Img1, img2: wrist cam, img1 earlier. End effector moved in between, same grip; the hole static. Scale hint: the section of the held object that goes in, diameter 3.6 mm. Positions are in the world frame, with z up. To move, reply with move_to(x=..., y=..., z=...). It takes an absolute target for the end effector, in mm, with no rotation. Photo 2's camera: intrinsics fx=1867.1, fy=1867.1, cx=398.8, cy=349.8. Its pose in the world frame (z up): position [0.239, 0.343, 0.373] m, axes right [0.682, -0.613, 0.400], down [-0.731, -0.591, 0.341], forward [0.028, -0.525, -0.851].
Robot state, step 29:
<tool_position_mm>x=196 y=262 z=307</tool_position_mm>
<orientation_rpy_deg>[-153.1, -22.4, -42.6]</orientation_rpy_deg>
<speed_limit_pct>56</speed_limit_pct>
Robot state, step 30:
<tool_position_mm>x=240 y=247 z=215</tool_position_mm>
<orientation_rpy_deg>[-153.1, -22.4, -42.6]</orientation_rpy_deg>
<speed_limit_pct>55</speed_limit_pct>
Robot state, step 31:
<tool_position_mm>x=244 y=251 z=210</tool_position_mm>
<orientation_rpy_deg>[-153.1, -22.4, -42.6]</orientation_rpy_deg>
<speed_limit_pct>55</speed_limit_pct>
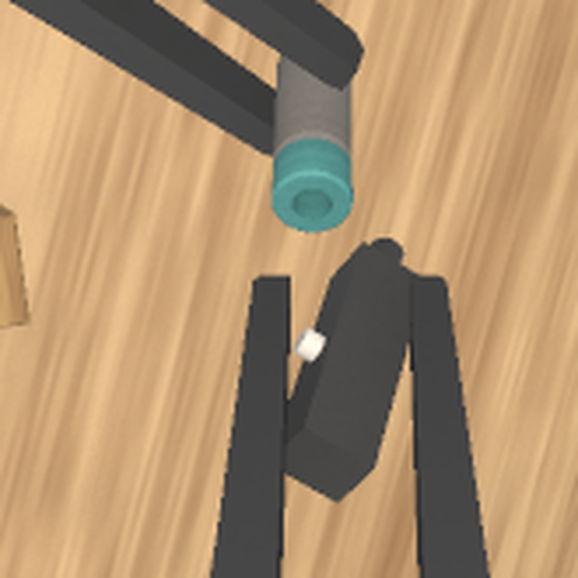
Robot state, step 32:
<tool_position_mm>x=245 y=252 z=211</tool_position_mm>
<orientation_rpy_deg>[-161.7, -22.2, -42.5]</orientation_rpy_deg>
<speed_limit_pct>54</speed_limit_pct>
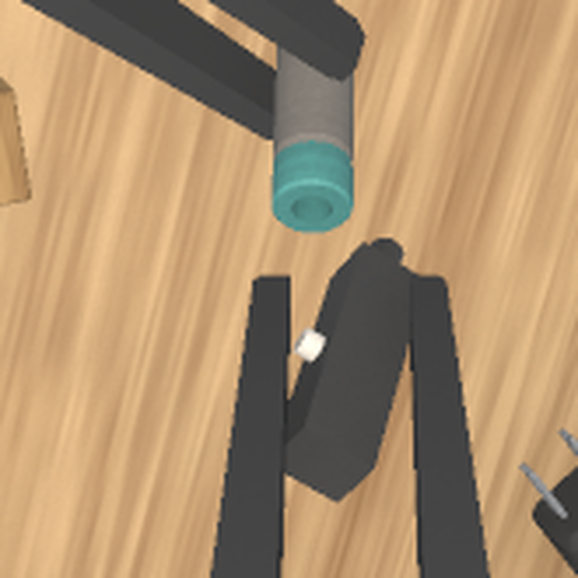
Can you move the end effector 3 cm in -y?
move_to(x=245, y=222, z=211)
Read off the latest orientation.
[-161.7, -22.2, -42.5]
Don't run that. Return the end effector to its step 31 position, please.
move_to(x=244, y=251, z=210)
